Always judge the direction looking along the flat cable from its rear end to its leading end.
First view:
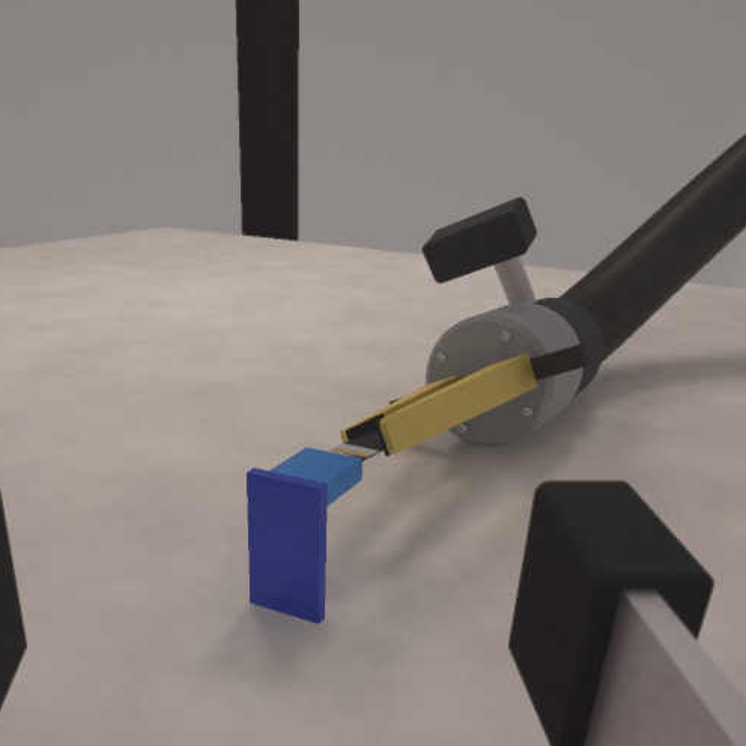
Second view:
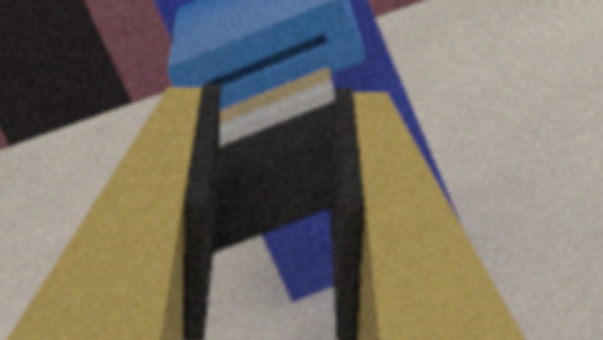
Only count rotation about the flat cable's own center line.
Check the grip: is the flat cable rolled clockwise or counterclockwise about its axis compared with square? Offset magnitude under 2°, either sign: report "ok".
Counterclockwise
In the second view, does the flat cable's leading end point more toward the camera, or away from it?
Away
